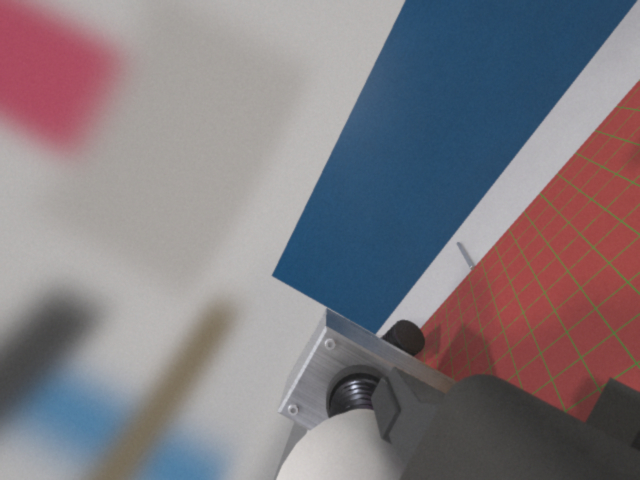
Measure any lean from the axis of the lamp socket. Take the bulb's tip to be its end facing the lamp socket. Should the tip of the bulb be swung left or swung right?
It should be swung left.
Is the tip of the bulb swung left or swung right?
It's swung right.
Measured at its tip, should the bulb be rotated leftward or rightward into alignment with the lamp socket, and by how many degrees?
Leftward, 4°
